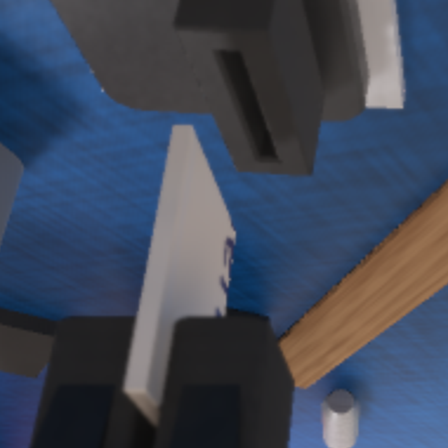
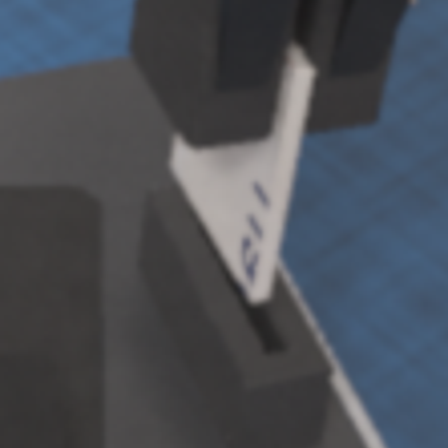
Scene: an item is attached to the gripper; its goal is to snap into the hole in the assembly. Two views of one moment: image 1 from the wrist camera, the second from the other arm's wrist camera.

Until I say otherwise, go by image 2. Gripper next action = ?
Tilt the item's tail end 5.3 degrees to the near side, pivoting on its leading end. Move the item 3 mm right and 3 mm to the far side. Then push it straight in.
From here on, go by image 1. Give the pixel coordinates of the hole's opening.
(250, 111)
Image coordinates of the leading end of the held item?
(207, 181)
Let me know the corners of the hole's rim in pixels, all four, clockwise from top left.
(217, 52), (239, 53), (277, 161), (259, 160)
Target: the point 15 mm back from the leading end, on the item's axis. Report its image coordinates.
(190, 289)
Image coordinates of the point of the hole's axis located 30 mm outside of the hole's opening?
(205, 334)
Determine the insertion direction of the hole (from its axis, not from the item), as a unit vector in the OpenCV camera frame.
[0.07, -0.90, 0.44]
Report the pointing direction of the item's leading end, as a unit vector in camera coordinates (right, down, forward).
[0.00, -0.87, 0.50]
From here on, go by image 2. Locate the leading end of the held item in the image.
(218, 231)
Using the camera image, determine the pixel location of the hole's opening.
(237, 274)
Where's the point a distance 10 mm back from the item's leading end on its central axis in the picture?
(230, 163)
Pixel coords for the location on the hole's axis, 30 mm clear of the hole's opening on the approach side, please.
(264, 84)
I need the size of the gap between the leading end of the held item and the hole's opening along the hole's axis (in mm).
10 mm
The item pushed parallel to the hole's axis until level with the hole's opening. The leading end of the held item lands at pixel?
(210, 289)
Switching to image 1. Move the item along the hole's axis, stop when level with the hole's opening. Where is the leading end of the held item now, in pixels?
(221, 115)
